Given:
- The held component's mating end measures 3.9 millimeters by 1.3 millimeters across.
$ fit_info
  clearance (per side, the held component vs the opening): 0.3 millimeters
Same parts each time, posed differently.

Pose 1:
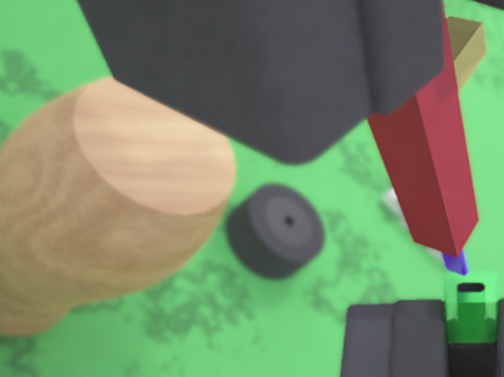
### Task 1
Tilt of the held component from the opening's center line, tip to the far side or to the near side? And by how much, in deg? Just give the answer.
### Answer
5° to the far side
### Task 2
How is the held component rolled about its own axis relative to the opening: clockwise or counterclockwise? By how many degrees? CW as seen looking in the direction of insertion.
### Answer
28° clockwise
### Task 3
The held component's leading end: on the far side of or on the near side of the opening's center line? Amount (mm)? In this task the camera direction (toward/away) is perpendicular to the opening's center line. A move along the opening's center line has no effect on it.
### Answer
1.9 mm to the far side
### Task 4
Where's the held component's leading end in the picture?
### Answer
(456, 269)
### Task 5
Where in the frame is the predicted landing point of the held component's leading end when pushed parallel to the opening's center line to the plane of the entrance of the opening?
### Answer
(457, 277)
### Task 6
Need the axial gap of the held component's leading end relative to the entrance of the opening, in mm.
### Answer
1.9

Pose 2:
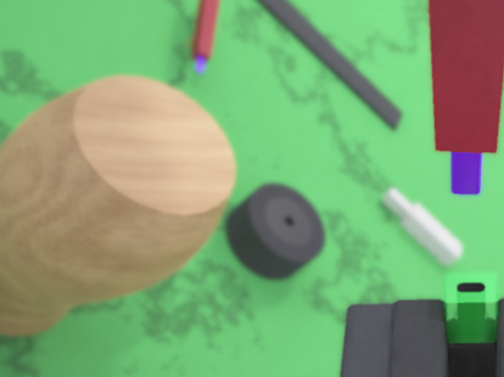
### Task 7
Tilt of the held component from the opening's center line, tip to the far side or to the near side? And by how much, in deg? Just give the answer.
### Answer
2° to the far side
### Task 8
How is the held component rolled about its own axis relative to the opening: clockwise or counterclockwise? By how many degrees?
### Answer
3° clockwise
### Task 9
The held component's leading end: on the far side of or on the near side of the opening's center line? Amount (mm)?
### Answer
1.1 mm to the near side
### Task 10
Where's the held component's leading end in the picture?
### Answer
(465, 191)
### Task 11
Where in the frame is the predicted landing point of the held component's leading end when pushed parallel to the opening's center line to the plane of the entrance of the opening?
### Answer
(467, 293)
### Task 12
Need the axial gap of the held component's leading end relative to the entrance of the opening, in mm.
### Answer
21.6

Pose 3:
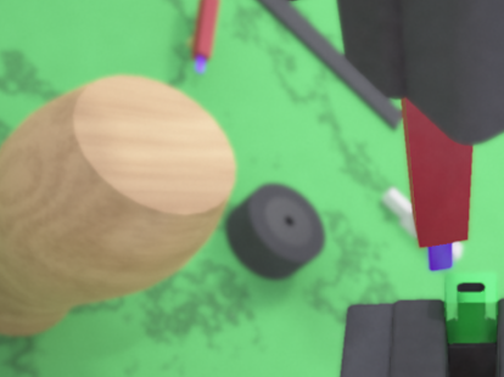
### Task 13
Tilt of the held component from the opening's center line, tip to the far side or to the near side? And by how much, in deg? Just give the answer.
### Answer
3° to the far side
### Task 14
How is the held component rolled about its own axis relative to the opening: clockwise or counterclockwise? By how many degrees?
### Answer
11° counterclockwise
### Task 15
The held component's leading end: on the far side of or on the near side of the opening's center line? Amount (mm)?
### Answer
3.3 mm to the far side
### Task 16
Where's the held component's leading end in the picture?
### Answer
(440, 267)
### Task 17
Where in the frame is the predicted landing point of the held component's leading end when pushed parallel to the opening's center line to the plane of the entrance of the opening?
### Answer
(440, 271)
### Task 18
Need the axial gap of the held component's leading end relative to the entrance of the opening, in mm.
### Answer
1.0

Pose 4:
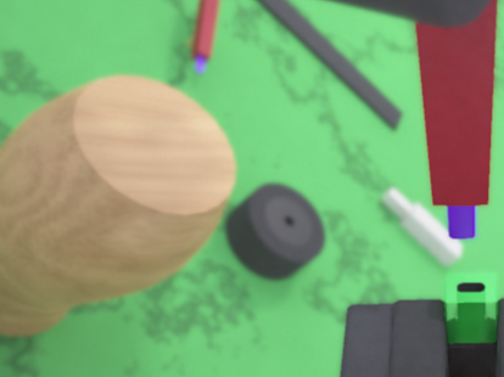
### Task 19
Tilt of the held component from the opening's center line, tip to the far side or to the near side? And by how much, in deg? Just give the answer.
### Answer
2° to the far side
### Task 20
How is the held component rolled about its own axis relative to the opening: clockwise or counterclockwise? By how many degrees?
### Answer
1° clockwise
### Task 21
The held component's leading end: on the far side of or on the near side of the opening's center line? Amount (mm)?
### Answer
0.1 mm to the near side
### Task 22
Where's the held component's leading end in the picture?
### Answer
(461, 235)
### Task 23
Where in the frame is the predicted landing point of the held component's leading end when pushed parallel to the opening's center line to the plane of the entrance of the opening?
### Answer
(463, 287)
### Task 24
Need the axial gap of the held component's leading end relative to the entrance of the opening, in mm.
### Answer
11.9

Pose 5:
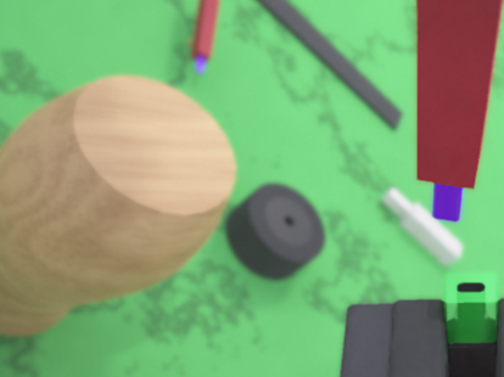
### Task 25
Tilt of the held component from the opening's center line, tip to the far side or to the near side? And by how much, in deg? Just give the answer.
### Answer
3° to the far side
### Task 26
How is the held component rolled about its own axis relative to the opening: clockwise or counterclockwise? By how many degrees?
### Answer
9° clockwise
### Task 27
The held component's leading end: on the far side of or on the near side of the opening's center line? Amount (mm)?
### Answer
0.2 mm to the near side
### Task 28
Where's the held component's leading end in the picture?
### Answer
(446, 217)
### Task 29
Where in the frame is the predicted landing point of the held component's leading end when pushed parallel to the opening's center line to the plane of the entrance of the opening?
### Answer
(449, 289)
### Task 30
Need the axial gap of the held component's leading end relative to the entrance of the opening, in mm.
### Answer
15.9

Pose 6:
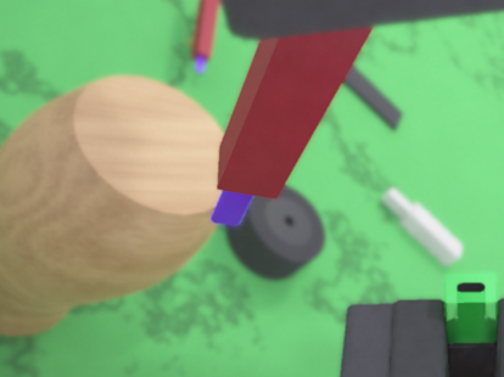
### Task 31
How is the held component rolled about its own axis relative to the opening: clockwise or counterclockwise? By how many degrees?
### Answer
13° counterclockwise
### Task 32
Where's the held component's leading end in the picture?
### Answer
(225, 220)
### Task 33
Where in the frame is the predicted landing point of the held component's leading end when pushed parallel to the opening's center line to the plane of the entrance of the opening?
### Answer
(255, 296)
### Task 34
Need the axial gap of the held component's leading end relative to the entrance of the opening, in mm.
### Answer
16.6

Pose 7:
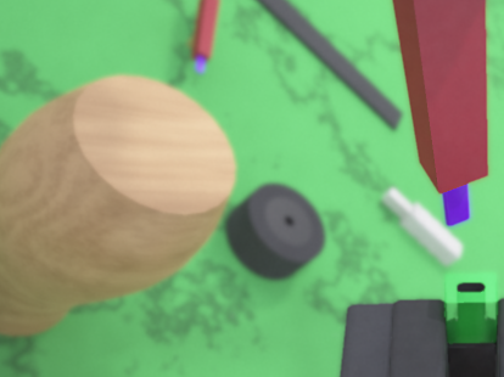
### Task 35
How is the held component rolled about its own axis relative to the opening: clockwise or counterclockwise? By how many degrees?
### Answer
25° counterclockwise
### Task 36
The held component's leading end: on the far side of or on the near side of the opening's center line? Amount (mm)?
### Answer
2.9 mm to the far side
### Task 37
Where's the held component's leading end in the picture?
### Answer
(457, 220)
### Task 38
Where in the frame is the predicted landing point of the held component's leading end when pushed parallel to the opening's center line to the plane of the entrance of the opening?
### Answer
(459, 271)
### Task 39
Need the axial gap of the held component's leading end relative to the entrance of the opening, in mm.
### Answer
11.7

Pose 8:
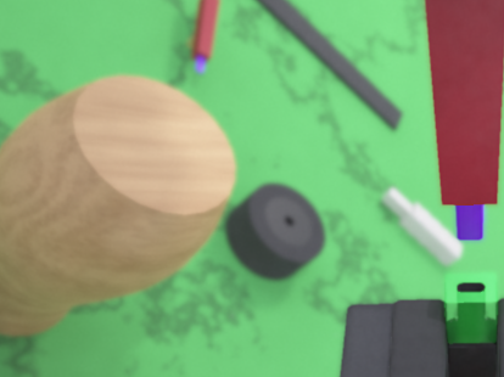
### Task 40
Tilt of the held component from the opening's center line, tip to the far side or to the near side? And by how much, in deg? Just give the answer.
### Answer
0°
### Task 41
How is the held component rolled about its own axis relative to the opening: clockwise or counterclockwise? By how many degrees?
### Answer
0°
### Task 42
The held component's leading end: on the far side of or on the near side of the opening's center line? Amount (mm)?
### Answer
0.0 mm
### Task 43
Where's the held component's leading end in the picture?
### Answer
(470, 237)
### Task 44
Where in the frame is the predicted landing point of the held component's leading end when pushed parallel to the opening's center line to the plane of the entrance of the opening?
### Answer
(470, 287)
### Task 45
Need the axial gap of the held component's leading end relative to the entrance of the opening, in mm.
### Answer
11.4
